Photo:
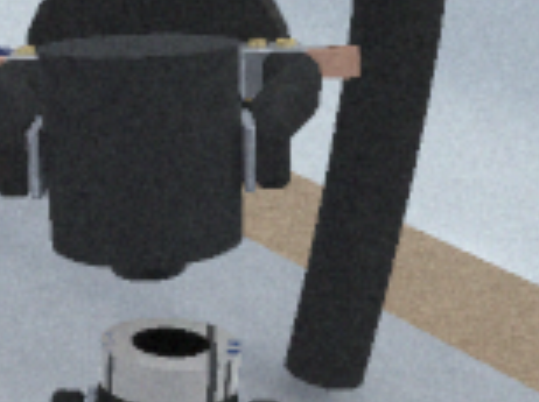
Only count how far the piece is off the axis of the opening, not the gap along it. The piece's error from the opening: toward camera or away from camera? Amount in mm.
Away from camera, 4.6 mm.

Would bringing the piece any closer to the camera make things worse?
No

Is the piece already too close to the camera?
No

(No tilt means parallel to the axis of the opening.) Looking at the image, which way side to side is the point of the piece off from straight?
Right

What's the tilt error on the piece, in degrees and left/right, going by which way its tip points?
6° right

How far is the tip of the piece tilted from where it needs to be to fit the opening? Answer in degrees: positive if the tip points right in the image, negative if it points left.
+6°

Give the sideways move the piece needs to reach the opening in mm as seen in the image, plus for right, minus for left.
+4.7 mm

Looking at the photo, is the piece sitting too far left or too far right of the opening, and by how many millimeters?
Too far left, 4.7 mm
